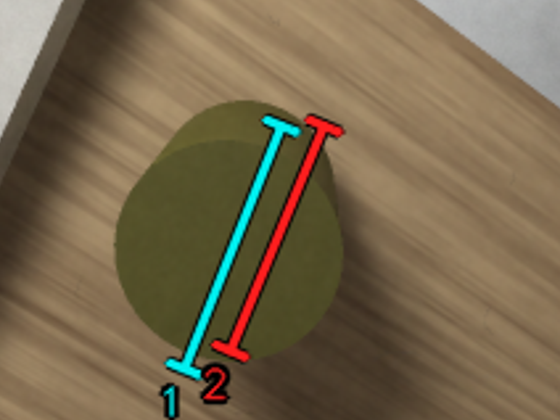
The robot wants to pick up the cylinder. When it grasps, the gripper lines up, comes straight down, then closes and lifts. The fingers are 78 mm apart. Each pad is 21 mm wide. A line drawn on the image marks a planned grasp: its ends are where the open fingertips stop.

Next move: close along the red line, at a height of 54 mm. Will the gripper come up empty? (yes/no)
no
